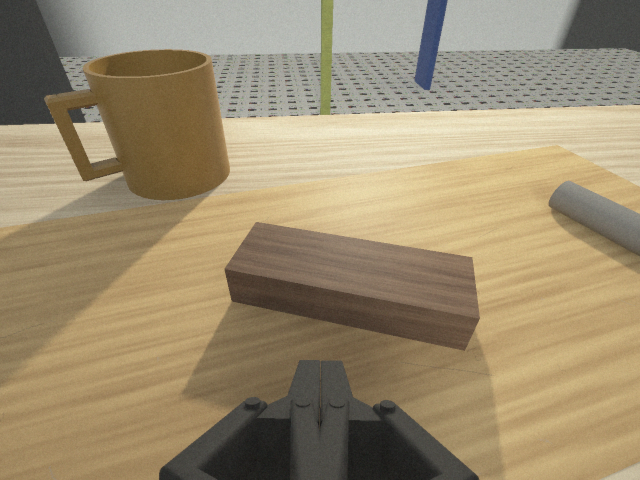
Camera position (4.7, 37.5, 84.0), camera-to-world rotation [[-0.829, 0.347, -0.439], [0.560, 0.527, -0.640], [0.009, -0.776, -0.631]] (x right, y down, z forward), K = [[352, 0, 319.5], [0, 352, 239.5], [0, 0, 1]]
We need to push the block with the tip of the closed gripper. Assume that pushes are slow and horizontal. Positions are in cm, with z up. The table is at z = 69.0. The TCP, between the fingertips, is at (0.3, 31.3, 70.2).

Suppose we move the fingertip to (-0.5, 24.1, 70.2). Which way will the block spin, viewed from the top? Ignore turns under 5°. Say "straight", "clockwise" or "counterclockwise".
clockwise
